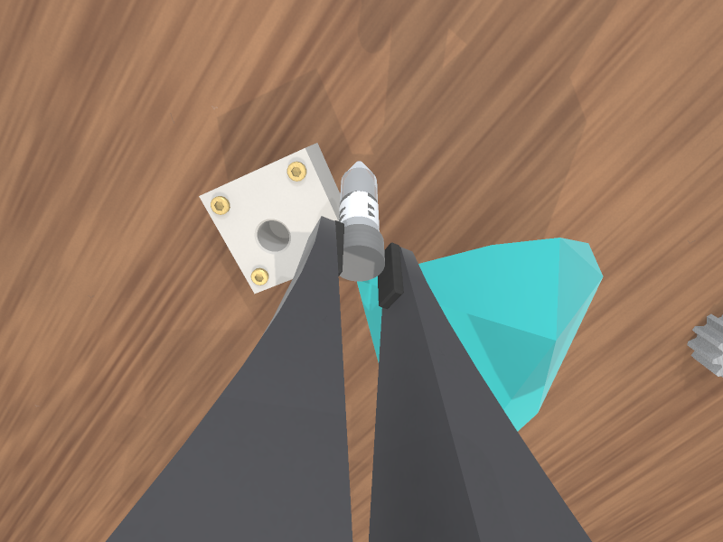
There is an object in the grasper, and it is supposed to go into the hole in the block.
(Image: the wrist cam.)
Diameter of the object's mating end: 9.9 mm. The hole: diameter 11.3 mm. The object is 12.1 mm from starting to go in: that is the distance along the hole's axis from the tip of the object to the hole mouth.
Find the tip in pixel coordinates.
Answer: (359, 164)

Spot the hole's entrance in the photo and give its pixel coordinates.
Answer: (272, 236)

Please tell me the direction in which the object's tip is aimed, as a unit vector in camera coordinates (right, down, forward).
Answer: [0.00, -0.75, 0.67]

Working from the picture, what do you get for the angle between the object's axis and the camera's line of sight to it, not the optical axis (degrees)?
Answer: 33

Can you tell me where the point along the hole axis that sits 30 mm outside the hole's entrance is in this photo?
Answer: (245, 268)

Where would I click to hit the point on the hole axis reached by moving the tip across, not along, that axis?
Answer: (263, 247)

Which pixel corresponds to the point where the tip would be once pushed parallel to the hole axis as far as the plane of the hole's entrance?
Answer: (360, 160)

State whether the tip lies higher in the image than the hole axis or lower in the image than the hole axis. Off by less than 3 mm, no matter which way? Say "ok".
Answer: higher

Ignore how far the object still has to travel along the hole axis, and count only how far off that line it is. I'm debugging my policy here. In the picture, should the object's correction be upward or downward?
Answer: Downward

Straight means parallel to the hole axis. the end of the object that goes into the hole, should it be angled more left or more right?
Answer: right

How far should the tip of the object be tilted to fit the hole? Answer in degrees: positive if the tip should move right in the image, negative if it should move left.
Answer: +2°

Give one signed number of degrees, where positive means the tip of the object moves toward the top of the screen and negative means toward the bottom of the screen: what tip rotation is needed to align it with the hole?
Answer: -27

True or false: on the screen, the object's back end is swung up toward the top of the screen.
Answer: False
